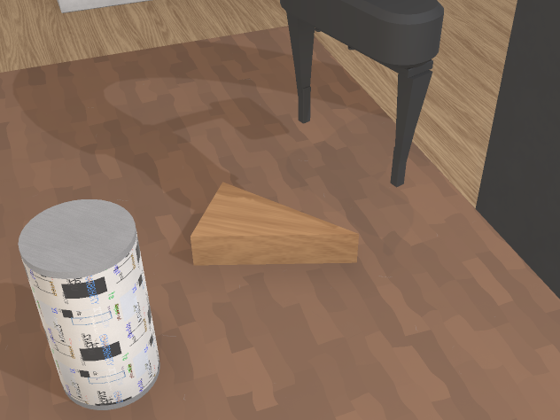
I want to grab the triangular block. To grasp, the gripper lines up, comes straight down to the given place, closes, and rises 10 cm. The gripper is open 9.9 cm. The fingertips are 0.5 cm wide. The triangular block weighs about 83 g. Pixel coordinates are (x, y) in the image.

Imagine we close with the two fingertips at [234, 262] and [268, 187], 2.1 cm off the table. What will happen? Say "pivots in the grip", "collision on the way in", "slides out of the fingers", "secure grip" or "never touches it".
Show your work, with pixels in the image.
Way in: clear.
The fingers overlap it by 0.9 cm from their tips.
Width at the pads: 5.3 cm
Once gripped, the pads press on it about 15° from head-on.
Weight: about 83 g
Center of mass: [256, 230], 0.5 cm horizontally from the middle of where it's gripped
The pads can hold that.
Answer: secure grip
